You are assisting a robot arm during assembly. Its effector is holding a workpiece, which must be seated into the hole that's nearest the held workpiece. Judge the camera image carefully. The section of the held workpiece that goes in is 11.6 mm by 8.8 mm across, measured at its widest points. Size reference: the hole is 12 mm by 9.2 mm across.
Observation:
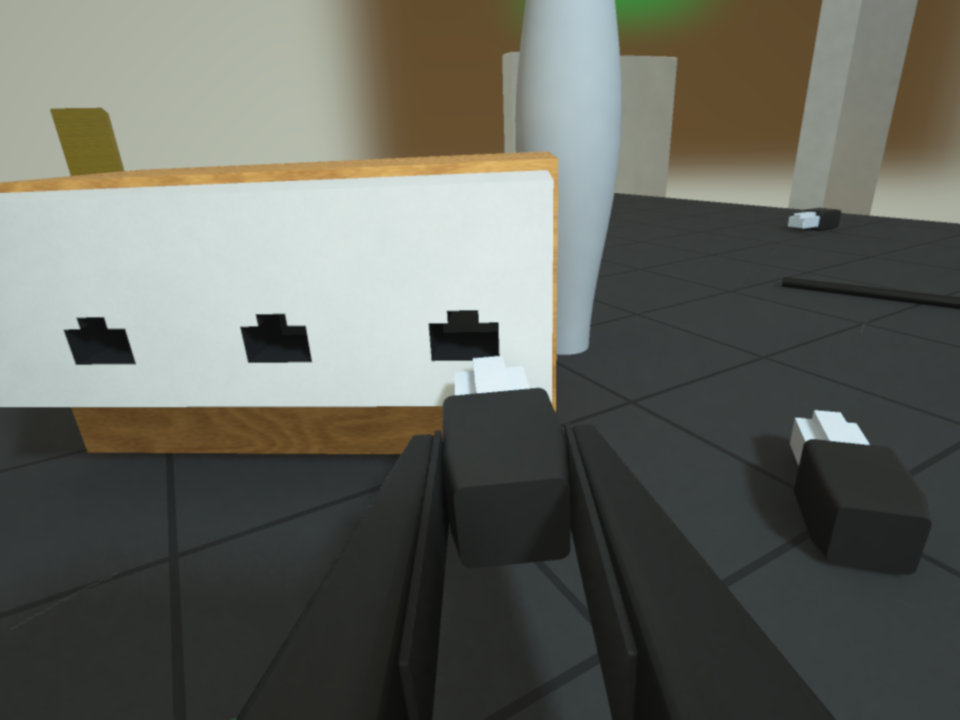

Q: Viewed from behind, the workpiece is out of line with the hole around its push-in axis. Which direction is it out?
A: Counterclockwise

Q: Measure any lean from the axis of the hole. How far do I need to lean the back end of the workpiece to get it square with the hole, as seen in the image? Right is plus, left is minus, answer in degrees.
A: -8°

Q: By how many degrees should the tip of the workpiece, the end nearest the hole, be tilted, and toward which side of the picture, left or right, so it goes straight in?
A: 8° to the right

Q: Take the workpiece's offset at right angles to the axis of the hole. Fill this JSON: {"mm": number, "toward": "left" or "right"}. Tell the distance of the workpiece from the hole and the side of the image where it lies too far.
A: {"mm": 5.8, "toward": "right"}

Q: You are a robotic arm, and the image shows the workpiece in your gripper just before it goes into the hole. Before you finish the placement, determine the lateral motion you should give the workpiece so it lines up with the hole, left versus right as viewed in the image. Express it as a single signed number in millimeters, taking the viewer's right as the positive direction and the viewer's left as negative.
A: -5.8 mm

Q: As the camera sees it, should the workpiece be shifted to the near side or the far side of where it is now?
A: the near side
